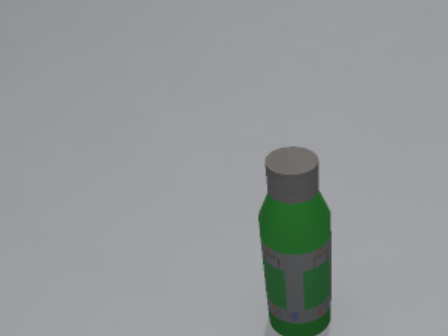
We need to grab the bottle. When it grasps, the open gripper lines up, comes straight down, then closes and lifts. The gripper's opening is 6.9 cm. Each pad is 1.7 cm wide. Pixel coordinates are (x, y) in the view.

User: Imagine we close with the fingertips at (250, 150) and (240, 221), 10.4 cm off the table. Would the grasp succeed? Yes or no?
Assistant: No
